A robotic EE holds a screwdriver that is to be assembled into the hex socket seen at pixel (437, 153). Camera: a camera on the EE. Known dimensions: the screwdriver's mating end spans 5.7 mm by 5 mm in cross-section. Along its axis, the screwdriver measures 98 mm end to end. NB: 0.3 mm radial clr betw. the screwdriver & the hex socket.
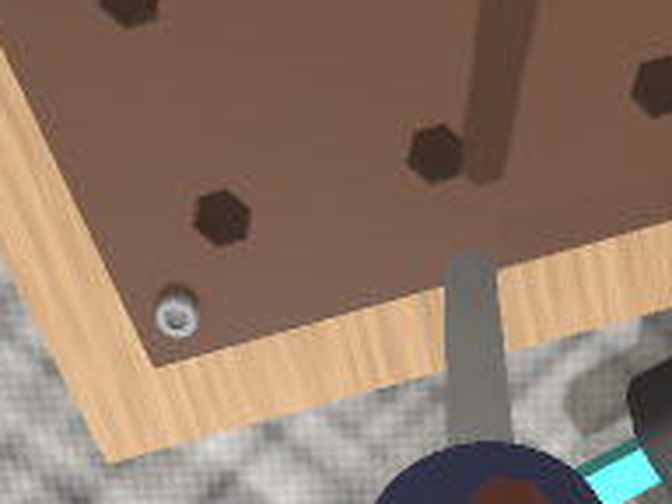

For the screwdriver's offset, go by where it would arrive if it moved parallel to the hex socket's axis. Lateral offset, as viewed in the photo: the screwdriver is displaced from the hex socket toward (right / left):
Right
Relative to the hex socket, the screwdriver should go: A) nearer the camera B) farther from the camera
A
